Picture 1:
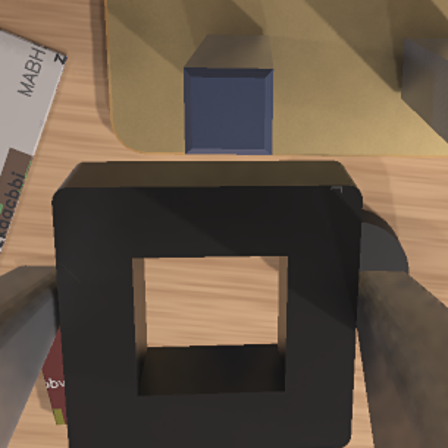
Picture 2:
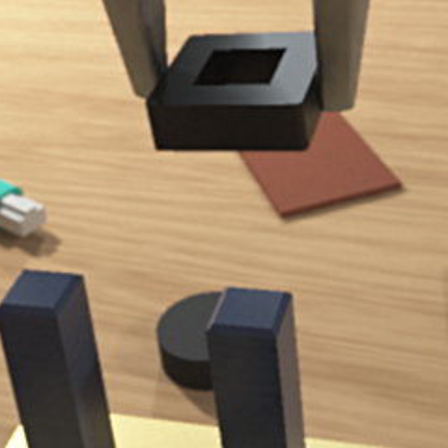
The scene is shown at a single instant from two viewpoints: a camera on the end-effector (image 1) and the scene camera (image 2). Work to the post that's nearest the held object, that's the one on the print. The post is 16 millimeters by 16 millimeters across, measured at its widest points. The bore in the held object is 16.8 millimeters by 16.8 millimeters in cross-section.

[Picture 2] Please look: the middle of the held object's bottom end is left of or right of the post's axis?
Right
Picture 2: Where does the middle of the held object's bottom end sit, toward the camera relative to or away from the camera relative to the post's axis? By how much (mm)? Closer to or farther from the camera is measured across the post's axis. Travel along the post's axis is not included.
13 mm away
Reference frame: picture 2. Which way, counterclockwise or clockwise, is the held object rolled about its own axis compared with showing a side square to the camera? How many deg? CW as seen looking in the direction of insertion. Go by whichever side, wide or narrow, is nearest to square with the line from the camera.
19° clockwise
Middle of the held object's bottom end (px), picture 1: [212, 285]
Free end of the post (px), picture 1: [228, 113]
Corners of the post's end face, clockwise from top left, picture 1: [190, 77], [265, 78], [264, 149], [192, 148]
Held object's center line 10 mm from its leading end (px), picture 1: [211, 322]
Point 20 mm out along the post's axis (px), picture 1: [222, 141]
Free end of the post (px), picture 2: [249, 306]
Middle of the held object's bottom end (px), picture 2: [248, 112]
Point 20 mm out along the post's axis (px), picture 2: [240, 231]
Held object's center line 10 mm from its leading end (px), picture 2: [241, 71]
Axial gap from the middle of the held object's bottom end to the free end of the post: 42 mm
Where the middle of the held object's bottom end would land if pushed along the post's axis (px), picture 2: [264, 270]
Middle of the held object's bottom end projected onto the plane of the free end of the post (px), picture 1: [227, 185]
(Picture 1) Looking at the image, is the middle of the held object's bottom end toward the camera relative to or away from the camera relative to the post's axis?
Away
